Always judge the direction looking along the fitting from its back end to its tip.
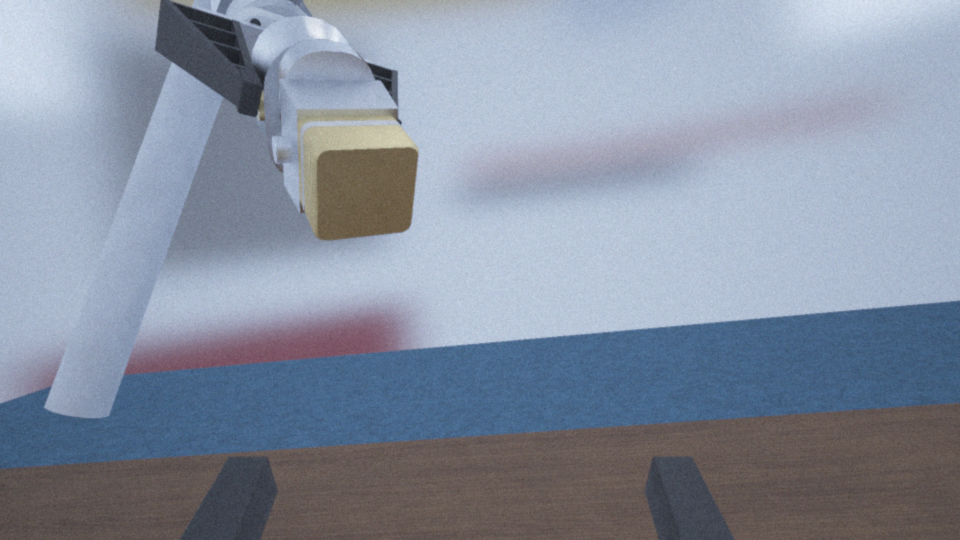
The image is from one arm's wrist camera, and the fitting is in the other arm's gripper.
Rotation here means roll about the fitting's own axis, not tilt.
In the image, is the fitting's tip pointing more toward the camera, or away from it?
toward
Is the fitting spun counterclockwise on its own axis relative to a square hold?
no
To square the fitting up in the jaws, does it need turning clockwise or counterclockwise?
counterclockwise
